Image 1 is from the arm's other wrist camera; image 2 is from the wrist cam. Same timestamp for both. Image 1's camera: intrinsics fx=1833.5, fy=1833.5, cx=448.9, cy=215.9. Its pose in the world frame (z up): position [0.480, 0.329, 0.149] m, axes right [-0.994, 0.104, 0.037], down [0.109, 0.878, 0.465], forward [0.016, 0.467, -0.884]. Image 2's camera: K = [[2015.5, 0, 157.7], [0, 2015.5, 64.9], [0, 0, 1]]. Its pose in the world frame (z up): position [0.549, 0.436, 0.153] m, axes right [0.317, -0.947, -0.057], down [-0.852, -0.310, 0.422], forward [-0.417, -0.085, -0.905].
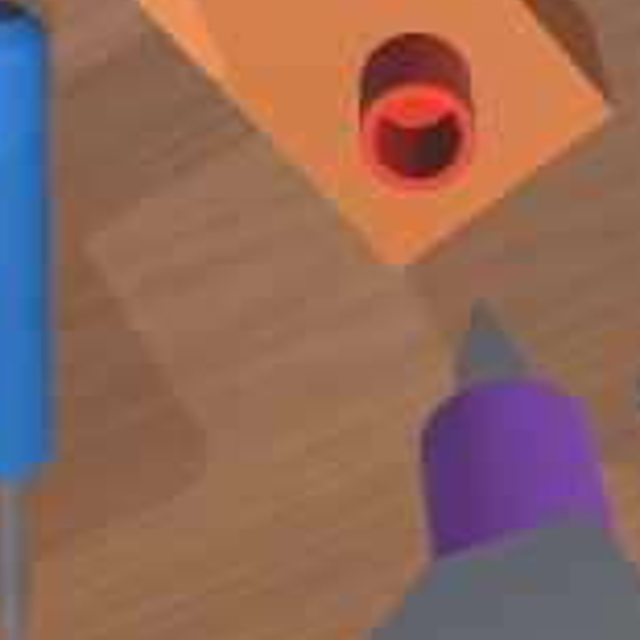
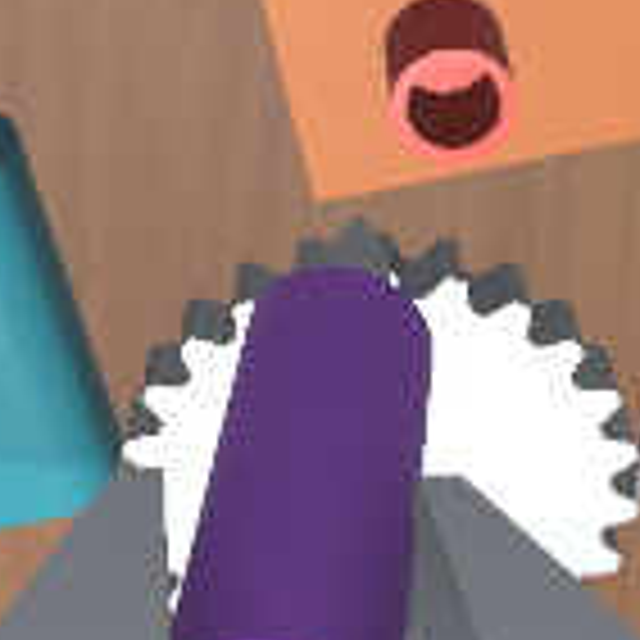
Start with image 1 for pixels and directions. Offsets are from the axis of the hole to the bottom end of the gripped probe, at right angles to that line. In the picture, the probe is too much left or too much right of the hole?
Too much right
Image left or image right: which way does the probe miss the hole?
Image right
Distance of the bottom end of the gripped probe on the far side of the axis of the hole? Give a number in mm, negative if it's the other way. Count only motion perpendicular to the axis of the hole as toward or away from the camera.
7
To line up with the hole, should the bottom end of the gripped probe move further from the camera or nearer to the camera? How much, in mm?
nearer, 7 mm
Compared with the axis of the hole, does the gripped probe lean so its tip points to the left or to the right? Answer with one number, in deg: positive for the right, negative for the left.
-3.0
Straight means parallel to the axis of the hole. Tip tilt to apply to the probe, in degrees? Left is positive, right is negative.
-3.0°
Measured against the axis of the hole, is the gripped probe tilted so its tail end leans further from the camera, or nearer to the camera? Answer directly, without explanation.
further
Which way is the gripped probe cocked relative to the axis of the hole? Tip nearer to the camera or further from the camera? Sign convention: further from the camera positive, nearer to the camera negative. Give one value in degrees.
-6.1
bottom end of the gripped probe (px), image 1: [478, 304]
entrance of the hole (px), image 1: [417, 139]
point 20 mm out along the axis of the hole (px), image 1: [423, 248]
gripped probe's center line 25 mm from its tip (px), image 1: [517, 516]
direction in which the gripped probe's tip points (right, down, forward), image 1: [-0.10, -0.55, 0.83]
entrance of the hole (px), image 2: [454, 106]
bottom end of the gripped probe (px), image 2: [360, 218]
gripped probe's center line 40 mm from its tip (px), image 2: [301, 563]
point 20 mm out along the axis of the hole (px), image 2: [474, 226]
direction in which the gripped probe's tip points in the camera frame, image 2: [0.17, -0.43, 0.89]
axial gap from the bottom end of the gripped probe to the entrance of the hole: 17 mm
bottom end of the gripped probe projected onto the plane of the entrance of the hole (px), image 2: [353, 117]
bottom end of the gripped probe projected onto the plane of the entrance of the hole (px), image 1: [468, 208]
